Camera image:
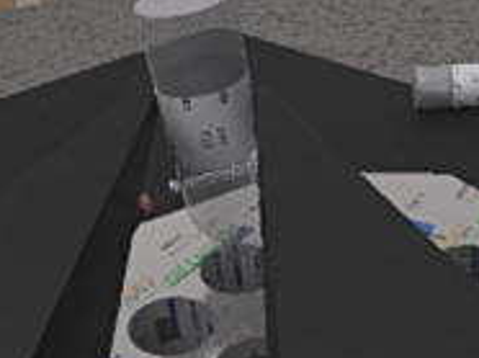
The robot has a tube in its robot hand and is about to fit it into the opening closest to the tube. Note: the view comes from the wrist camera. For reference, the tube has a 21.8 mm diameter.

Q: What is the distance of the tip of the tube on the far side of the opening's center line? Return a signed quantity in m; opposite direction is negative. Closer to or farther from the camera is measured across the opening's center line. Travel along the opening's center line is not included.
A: -0.0057
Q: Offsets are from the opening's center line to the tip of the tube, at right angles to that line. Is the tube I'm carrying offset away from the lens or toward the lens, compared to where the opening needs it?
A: It's offset toward the lens.
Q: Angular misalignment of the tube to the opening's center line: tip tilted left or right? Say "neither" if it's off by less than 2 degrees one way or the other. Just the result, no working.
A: right
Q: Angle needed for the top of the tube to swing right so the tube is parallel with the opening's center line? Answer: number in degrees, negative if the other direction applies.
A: 5
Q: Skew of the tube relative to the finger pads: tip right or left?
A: right
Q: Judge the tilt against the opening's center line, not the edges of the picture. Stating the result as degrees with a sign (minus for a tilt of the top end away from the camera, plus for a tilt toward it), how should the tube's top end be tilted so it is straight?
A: -3°
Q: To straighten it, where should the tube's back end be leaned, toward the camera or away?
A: It should be leaned away from the camera.
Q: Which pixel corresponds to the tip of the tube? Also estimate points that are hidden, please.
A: [244, 259]
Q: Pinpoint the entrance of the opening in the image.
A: [239, 268]
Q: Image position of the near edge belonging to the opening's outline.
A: [242, 293]
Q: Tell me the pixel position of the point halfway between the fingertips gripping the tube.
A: [206, 95]
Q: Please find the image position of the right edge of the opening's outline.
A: [279, 263]
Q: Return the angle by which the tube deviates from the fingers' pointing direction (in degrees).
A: 84 degrees
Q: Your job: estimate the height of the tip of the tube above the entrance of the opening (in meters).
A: 0.0076 m
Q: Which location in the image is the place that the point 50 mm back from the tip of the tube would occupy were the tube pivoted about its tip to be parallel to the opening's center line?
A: [224, 93]
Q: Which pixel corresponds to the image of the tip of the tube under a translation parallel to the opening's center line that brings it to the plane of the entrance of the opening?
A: [246, 279]
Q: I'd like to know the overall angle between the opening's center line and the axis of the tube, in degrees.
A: 6 degrees
